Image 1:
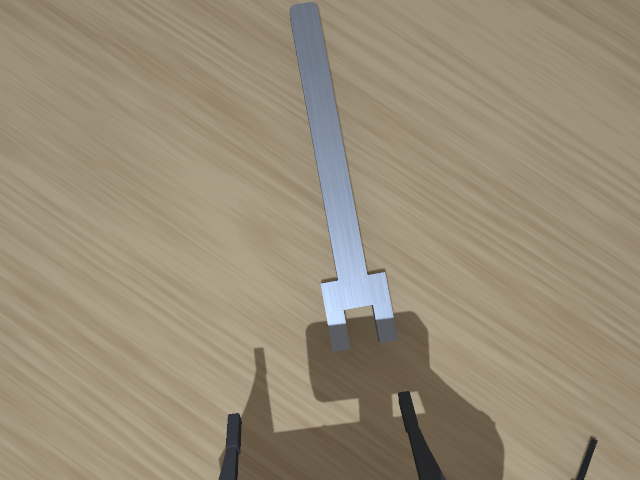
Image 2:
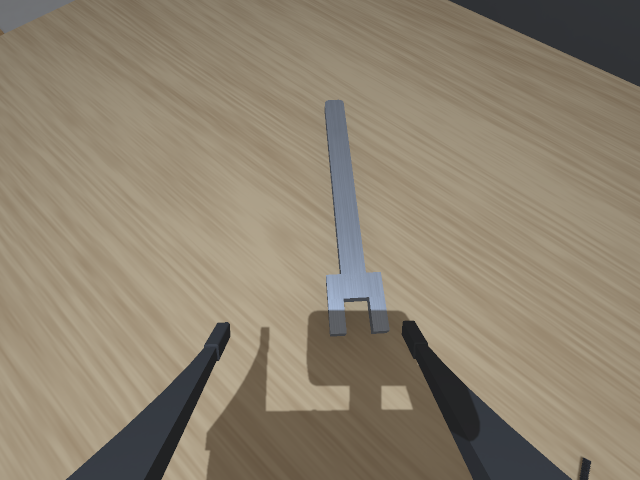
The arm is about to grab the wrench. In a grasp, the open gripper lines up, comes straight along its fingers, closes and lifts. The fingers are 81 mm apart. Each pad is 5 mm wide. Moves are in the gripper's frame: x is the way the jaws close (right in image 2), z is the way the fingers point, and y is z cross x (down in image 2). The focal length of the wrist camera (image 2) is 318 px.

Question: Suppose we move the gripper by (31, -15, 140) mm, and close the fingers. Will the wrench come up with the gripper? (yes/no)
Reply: no

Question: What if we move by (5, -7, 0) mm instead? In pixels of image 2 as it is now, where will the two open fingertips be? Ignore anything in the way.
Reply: (239, 316) and (413, 315)

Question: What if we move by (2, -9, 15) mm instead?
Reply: (240, 298) and (399, 297)

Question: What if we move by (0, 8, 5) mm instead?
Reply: (234, 339) and (398, 337)

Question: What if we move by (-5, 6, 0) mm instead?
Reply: (219, 340) and (389, 338)
